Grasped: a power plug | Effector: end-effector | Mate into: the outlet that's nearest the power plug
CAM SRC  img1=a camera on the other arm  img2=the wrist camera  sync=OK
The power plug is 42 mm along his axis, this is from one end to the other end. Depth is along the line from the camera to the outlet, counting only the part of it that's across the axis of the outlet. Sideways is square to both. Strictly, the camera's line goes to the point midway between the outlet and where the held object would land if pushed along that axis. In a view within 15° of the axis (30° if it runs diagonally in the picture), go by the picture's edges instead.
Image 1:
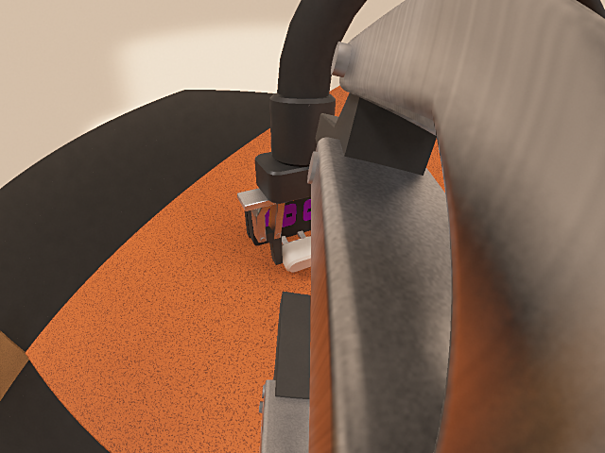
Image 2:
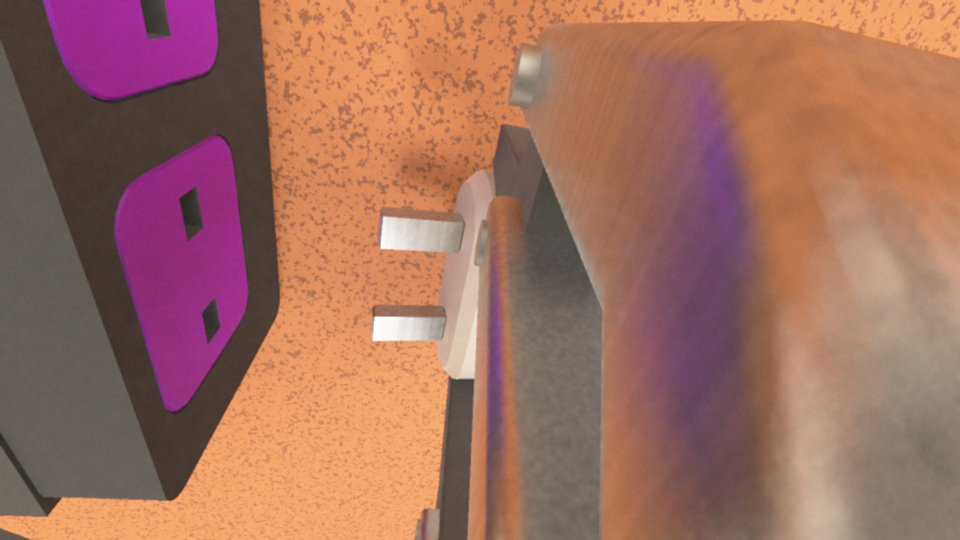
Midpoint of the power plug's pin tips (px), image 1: (290, 234)
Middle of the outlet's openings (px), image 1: (280, 217)
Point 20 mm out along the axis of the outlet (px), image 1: (287, 227)
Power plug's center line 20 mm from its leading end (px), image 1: (298, 247)
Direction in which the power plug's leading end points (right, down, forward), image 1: [-0.43, -0.71, 0.56]
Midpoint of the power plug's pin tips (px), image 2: (374, 278)
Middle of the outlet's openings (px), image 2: (202, 271)
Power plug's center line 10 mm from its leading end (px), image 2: (426, 280)
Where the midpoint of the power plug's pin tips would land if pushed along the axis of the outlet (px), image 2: (212, 258)
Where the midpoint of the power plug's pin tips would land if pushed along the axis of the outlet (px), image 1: (280, 220)
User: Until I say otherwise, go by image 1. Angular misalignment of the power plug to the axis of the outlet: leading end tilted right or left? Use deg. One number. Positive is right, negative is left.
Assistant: 4
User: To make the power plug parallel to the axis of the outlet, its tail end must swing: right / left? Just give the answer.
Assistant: Right
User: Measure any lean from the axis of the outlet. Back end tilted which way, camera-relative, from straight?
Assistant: Away from the camera.
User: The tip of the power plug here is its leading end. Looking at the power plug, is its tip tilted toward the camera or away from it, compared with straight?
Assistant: toward
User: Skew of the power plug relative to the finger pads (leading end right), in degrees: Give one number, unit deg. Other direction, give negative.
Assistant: 0
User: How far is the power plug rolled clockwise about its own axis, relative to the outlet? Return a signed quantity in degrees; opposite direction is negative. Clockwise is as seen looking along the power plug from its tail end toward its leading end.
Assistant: 0
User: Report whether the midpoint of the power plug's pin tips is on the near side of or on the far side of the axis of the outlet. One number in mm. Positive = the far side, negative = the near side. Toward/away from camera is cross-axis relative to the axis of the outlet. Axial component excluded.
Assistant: 3.6
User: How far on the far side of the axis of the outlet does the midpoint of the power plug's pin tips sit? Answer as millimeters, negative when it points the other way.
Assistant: 3.6
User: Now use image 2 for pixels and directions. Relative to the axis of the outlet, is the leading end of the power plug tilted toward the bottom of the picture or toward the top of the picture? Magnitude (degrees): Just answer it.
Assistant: 5° down
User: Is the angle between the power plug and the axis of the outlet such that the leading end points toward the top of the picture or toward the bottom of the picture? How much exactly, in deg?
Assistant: 5° down
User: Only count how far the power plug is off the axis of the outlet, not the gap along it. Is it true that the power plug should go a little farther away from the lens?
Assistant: No
